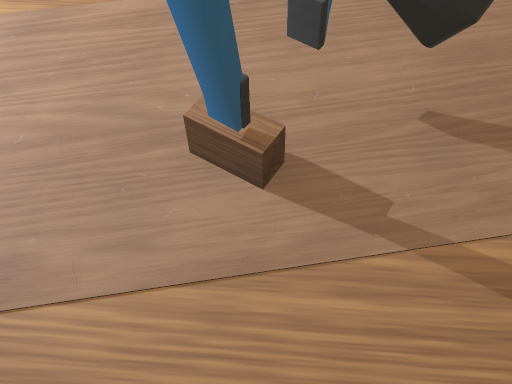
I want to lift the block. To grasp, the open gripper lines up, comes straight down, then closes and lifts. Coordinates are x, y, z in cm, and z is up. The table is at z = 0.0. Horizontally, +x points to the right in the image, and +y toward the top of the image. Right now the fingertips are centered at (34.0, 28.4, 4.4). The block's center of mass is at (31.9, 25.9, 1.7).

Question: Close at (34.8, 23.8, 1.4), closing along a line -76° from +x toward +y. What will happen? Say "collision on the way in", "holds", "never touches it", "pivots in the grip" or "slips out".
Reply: slips out
